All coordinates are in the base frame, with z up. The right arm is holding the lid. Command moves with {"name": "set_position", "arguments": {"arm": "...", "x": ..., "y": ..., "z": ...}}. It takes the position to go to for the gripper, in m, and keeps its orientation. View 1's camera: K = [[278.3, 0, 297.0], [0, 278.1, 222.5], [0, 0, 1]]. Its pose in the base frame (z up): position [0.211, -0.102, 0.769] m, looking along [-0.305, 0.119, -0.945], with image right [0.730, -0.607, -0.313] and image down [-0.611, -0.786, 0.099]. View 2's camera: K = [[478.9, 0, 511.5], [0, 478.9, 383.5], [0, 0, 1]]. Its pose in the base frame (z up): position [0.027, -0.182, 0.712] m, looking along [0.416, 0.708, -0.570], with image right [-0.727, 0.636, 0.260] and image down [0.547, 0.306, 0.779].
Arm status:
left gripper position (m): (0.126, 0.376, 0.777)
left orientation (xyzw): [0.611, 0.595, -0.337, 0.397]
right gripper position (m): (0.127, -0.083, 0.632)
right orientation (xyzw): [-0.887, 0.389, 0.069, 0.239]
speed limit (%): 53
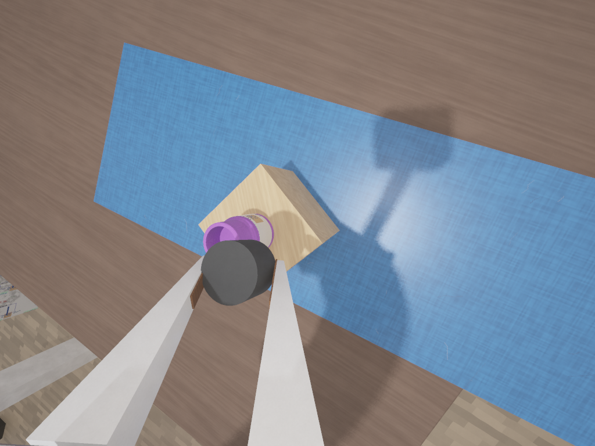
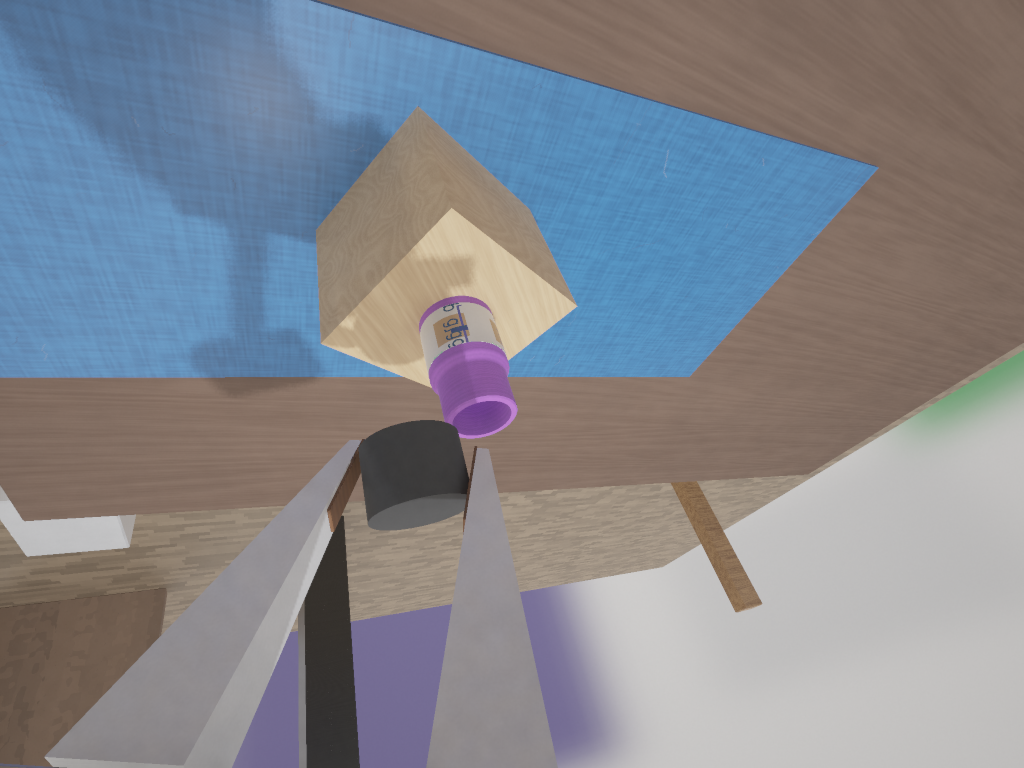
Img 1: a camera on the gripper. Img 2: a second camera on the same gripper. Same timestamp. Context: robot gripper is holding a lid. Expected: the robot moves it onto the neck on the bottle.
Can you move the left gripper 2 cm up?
{"name": "set_position", "arguments": {"arm": "left", "x": 0.126, "y": 0.376, "z": 0.797}}
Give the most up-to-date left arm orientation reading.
[0.611, 0.595, -0.337, 0.397]
